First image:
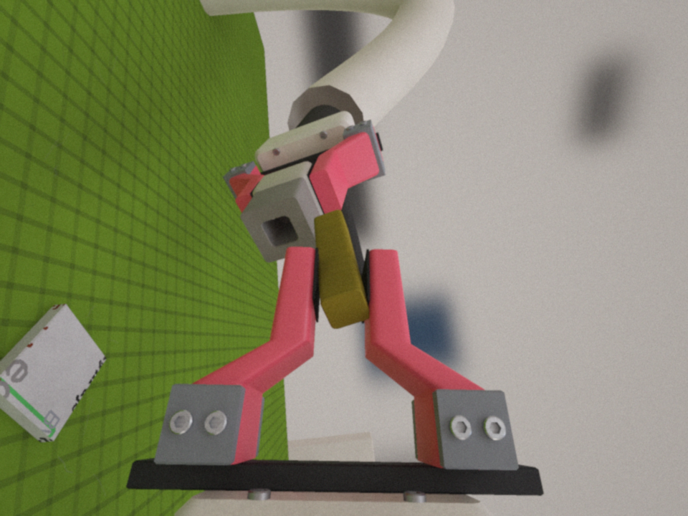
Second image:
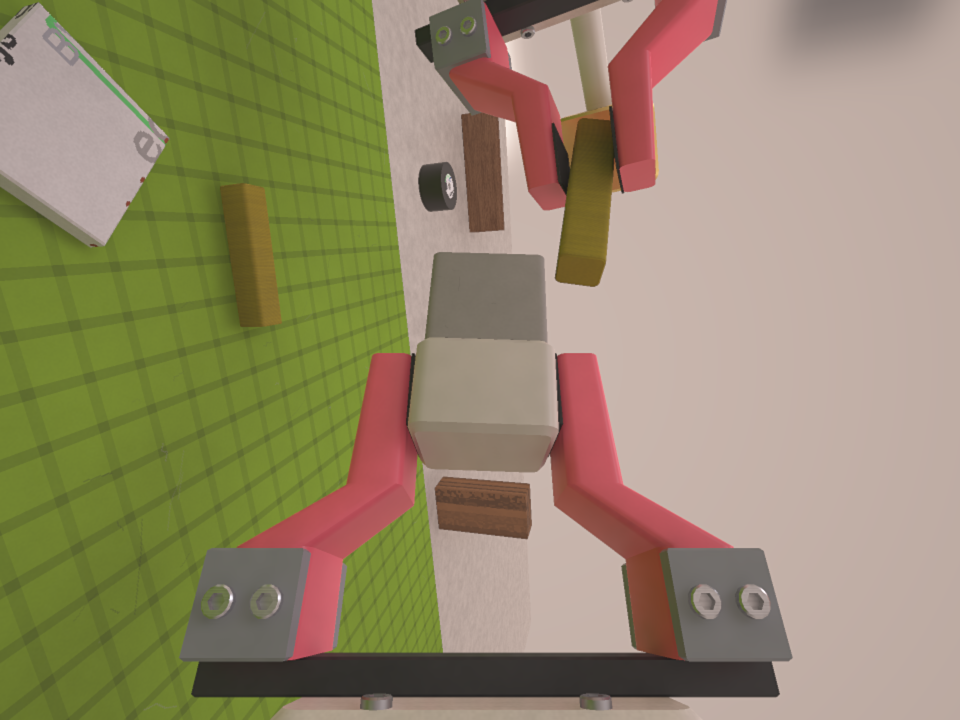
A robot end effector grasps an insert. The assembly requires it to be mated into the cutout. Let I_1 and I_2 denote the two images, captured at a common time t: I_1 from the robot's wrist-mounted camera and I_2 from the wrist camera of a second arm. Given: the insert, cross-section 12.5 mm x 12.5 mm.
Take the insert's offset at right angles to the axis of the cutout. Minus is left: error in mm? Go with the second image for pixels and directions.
25 mm

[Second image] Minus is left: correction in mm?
-25 mm

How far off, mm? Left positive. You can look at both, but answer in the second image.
-25 mm

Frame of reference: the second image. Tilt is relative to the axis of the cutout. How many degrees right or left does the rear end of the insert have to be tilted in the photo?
9° left.

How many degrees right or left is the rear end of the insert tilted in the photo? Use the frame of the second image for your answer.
9° right.

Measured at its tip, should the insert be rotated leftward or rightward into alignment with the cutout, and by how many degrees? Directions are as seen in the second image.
Rightward, 9°
